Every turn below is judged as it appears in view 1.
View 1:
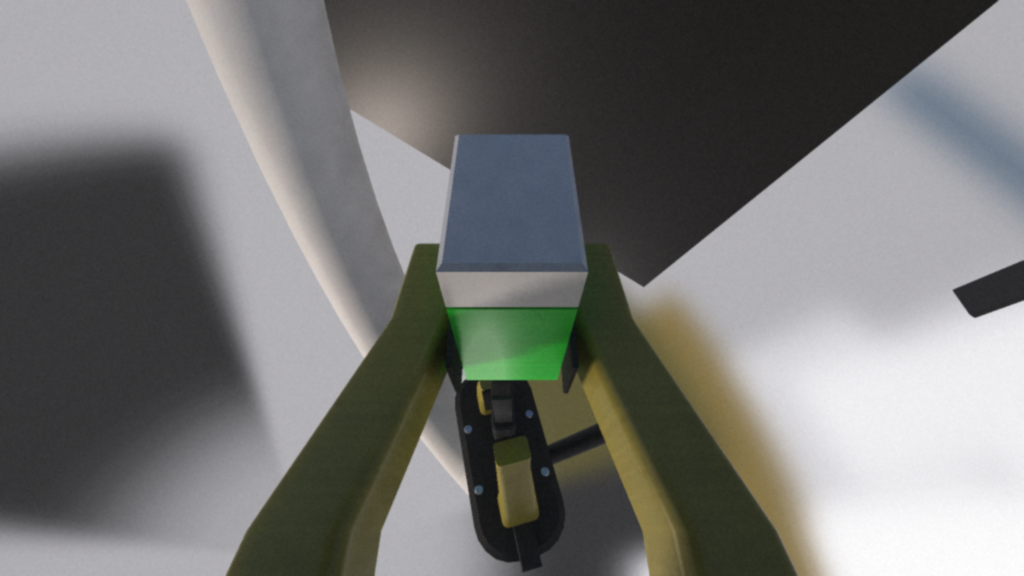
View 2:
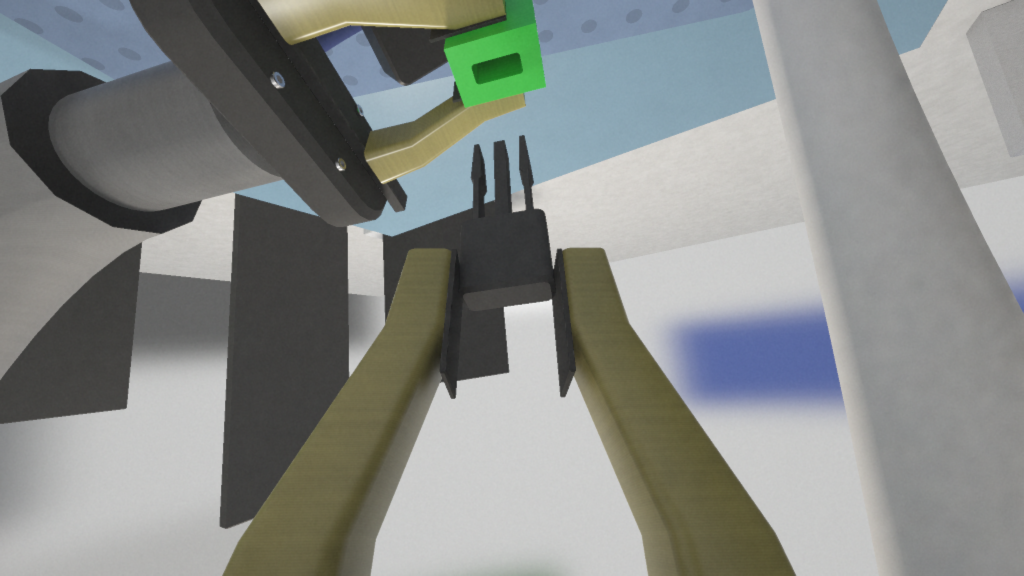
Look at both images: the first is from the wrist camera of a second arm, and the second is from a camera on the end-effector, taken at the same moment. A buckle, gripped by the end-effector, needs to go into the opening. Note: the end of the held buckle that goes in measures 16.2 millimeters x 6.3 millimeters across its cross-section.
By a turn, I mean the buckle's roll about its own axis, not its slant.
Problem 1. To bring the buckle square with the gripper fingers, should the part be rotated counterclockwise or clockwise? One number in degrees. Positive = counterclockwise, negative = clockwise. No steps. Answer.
11.2
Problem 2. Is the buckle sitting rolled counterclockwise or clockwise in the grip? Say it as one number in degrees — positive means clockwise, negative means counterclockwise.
11.2
